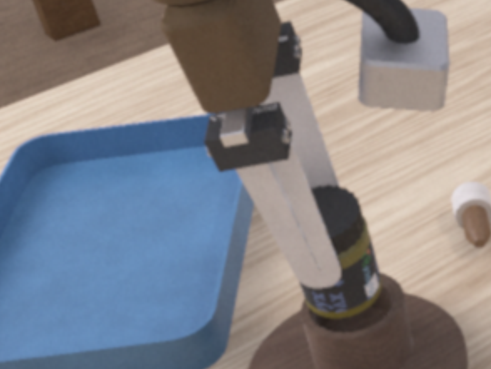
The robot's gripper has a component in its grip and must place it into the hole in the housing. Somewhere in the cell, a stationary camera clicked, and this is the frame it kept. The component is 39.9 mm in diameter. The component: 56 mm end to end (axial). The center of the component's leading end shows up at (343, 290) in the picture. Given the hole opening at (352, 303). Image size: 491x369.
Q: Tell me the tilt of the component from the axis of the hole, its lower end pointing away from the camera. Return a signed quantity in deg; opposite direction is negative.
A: +9
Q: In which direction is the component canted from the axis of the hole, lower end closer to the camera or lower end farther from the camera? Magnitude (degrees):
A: 9 degrees farther
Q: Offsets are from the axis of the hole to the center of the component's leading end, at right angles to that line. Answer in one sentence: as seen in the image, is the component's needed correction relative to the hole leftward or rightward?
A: Its needed correction is rightward.
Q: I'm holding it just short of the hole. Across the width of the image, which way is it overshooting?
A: To the left.
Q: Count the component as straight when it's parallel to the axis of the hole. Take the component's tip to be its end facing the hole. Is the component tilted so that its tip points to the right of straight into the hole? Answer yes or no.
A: yes
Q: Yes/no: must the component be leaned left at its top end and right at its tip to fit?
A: no
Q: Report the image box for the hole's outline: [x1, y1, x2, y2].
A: [313, 277, 391, 329]
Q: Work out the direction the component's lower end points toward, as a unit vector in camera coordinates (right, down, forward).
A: [0.09, 0.69, 0.72]
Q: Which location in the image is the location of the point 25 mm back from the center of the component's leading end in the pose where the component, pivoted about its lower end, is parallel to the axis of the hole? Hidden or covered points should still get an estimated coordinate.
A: (334, 251)
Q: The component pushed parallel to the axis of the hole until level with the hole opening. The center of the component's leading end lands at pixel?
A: (347, 305)
